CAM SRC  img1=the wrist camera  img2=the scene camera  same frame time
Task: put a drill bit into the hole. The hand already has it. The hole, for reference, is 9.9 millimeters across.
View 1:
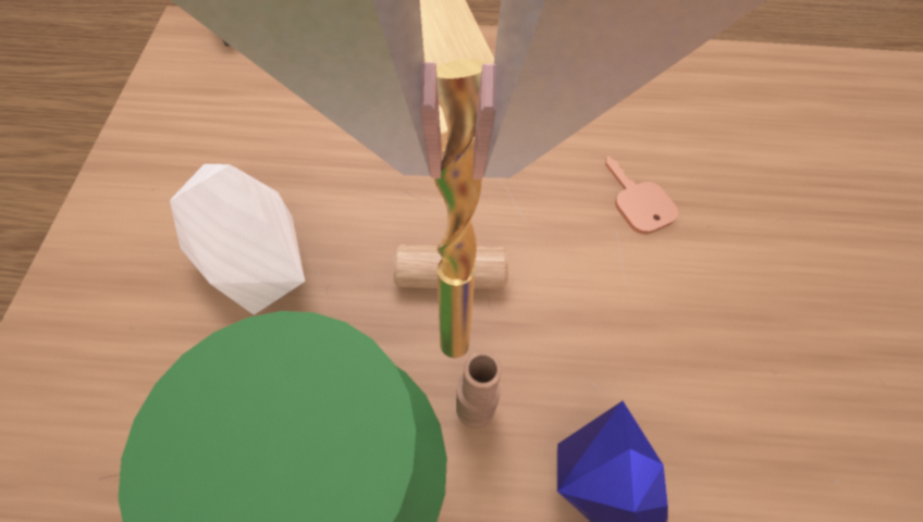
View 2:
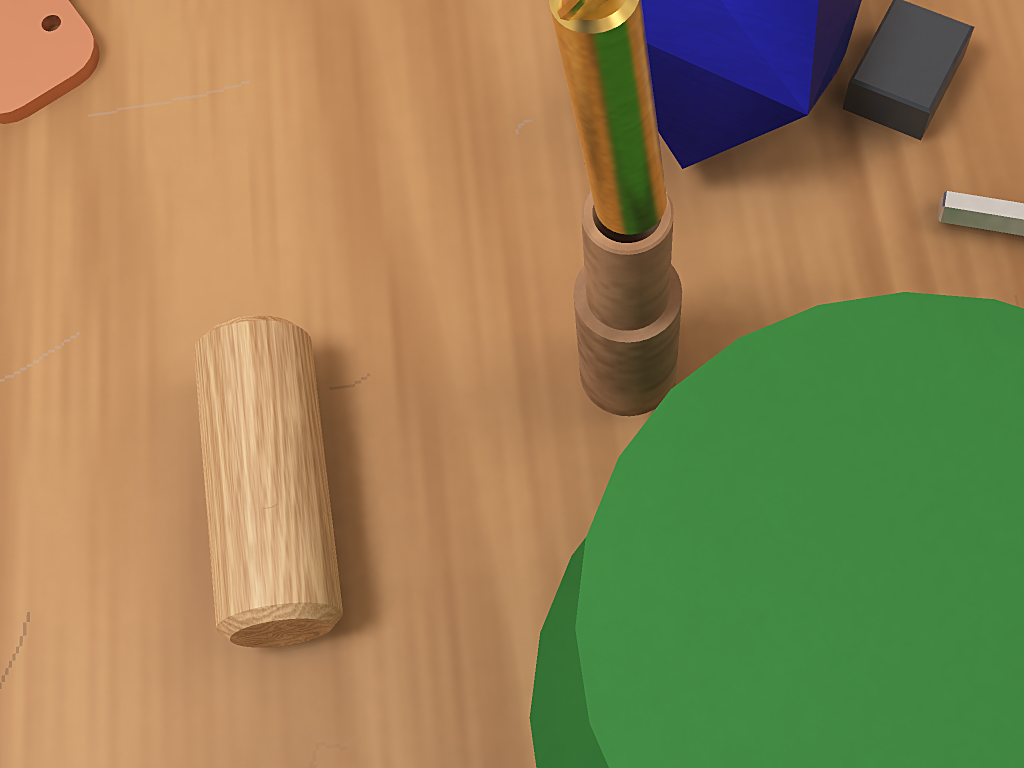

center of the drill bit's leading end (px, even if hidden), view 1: (454,345)
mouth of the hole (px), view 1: (482,368)
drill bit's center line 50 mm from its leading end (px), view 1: (456,255)
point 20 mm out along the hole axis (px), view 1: (486,349)
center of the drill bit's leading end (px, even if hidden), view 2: (631,205)
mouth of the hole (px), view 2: (627,212)
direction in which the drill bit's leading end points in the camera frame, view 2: [0.16, 0.36, 0.92]
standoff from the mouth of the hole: 19.4 mm
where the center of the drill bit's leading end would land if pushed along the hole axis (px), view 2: (631,274)
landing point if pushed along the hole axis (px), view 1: (454,364)
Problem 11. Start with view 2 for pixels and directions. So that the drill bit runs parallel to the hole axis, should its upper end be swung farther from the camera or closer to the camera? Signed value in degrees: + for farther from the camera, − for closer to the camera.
1
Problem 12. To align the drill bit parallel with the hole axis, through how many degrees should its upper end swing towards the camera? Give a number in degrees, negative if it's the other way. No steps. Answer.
-1
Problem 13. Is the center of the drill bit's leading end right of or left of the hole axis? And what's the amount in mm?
right, 0.5 mm
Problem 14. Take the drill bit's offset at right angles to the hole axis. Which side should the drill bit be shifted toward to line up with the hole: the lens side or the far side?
the far side
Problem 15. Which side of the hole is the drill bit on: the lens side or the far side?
the lens side
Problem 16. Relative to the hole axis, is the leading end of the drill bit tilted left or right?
right
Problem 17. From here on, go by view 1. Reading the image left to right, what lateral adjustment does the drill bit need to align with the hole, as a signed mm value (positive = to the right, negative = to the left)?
+9.9 mm
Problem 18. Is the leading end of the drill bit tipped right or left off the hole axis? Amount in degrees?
right, 1°
